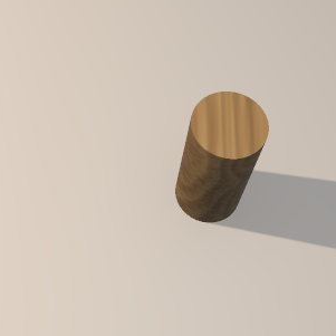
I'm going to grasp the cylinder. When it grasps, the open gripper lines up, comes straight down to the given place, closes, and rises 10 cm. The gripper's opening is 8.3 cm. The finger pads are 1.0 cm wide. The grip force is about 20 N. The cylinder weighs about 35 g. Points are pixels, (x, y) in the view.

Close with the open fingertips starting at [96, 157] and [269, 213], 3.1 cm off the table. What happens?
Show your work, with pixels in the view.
Way in: clear.
The fingers overlap it by 3.8 cm from their tips.
They meet a corner or a slope.
That's too steep for friction to hold.
Answer: It slips out as the fingers close.
